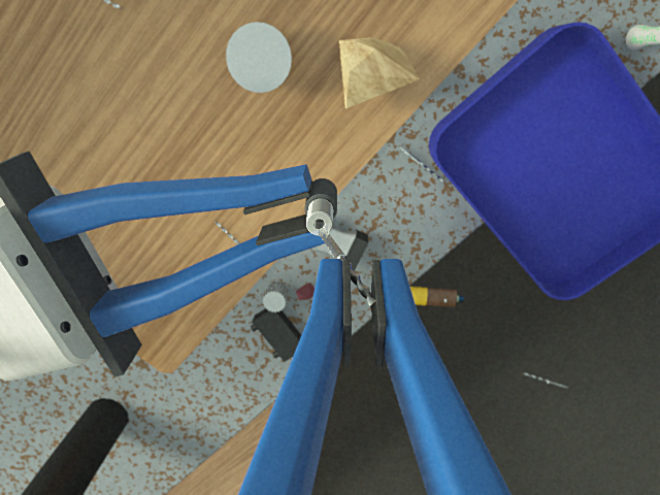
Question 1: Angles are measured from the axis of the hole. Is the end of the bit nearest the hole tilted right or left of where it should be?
left
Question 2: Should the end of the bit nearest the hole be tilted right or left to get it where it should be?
right
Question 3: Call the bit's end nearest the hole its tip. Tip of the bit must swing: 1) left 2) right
2
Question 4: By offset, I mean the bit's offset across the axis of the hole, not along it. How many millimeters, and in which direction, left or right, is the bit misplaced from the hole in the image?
1.2 mm, right
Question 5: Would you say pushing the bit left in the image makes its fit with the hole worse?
No
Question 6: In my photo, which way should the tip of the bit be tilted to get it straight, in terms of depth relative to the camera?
Toward the camera
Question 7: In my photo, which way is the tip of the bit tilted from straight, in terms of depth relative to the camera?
Away from the camera
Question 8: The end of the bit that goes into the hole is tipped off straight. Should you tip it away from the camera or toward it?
toward
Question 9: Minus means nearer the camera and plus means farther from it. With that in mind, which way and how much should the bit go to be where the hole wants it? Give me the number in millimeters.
-1.5 mm
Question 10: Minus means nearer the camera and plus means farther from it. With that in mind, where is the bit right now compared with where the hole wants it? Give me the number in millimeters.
+1.5 mm
